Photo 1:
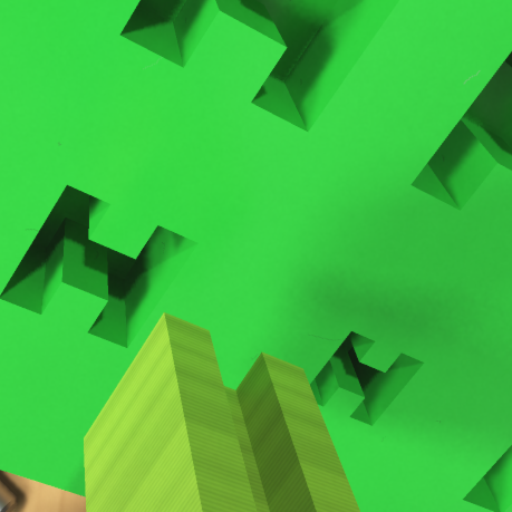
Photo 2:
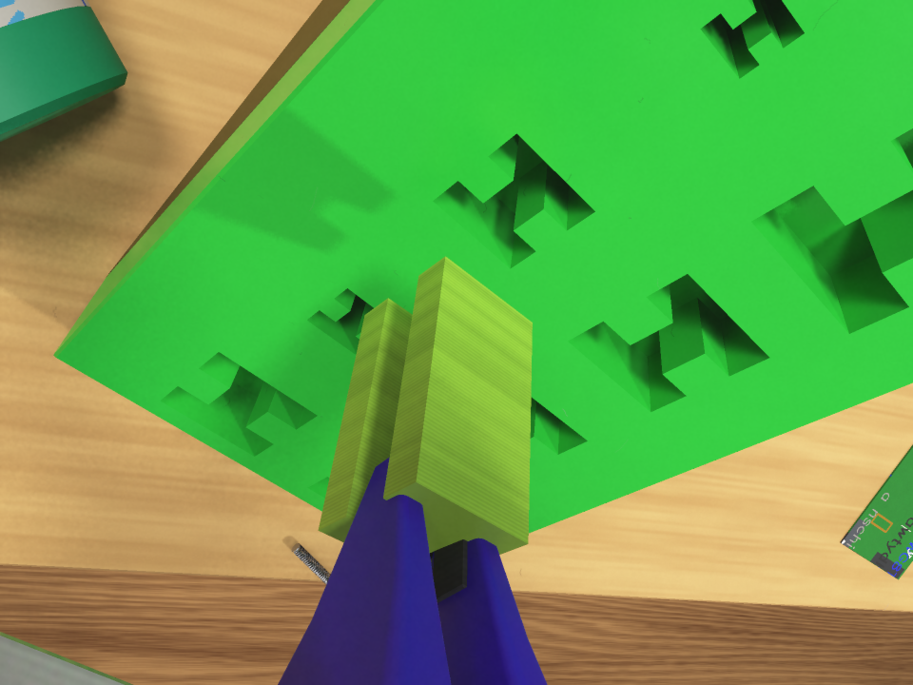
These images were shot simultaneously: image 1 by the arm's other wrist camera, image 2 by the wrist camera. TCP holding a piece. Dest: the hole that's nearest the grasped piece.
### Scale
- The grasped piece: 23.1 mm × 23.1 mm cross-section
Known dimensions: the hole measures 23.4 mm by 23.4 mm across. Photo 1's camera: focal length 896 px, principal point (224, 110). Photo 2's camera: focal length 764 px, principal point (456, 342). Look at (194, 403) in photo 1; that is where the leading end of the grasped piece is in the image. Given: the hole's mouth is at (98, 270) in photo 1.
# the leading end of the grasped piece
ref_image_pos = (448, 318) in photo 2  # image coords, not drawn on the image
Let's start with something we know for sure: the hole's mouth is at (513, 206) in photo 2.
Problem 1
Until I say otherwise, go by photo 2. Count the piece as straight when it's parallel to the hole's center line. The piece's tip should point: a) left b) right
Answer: b

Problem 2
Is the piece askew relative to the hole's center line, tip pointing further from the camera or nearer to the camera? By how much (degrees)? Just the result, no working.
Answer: nearer, 2.8°

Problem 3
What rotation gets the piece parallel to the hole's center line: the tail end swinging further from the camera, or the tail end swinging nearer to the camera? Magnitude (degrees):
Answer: nearer, 2.8°

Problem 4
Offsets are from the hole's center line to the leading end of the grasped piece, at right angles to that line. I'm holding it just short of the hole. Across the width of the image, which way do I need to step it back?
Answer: To the right.

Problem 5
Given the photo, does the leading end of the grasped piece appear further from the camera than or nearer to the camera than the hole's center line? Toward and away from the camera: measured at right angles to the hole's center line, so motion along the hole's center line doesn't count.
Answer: further

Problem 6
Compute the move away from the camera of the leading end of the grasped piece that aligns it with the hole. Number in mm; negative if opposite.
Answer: -11.9

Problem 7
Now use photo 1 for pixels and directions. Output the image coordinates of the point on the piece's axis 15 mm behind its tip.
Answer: (210, 482)

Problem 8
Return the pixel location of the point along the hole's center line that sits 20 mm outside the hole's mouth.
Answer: (99, 354)

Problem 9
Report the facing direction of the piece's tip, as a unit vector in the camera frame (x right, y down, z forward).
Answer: [-0.17, -0.37, 0.91]

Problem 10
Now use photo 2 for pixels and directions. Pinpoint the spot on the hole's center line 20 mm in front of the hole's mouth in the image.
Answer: (505, 269)

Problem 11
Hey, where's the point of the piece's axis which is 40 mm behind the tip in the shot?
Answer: (426, 502)

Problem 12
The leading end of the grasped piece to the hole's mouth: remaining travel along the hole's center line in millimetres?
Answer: 23.1 mm

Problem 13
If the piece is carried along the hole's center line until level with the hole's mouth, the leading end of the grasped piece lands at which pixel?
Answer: (462, 244)

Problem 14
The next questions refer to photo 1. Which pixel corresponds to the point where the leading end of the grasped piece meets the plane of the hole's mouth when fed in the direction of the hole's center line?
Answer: (180, 303)

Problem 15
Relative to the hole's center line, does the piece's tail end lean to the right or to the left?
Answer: right

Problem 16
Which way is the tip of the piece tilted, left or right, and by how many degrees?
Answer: Left, 2.5 degrees
